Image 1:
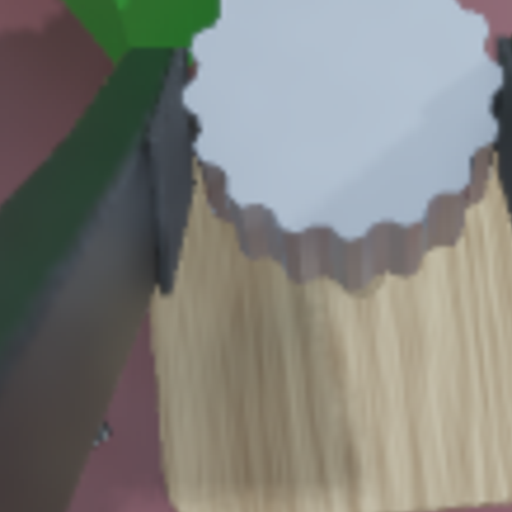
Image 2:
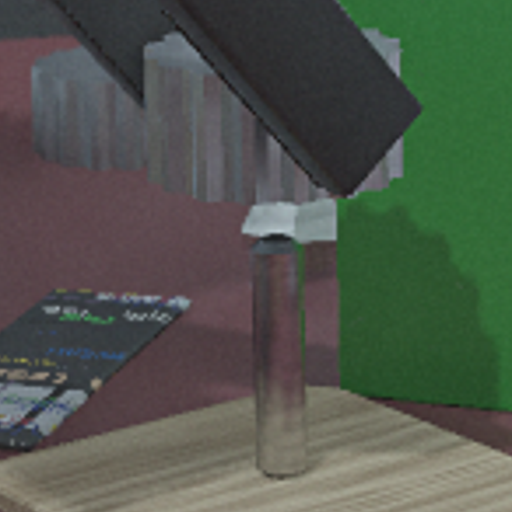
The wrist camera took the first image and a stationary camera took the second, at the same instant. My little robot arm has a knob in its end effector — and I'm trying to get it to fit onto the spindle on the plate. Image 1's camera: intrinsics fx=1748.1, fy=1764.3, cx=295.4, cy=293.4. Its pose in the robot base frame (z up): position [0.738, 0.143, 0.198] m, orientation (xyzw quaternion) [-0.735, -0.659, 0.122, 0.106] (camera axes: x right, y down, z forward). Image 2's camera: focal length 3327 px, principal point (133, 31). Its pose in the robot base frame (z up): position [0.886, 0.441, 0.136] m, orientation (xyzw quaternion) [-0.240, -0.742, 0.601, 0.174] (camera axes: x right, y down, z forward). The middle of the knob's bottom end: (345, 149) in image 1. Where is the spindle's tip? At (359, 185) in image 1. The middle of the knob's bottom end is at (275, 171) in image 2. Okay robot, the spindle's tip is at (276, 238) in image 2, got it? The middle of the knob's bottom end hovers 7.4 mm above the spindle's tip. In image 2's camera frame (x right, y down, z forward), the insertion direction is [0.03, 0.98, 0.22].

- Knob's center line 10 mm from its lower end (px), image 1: (343, 107)
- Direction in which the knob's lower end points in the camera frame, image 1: [0.04, 0.32, 0.95]
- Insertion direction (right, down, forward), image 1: [0.04, 0.32, 0.95]
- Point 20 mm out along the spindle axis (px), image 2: (272, 66)
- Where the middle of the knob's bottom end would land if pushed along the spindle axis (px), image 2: (276, 234)
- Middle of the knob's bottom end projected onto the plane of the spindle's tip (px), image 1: (345, 178)

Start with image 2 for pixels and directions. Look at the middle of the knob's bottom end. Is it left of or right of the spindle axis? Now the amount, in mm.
0.0 mm

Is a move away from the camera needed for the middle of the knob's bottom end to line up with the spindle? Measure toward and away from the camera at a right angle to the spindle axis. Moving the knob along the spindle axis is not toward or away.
No

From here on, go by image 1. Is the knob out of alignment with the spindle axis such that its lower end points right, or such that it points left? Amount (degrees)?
0°

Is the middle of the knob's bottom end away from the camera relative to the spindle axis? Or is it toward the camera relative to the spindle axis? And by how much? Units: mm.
0.8 mm away

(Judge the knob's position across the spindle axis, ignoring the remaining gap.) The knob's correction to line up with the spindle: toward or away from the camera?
Toward
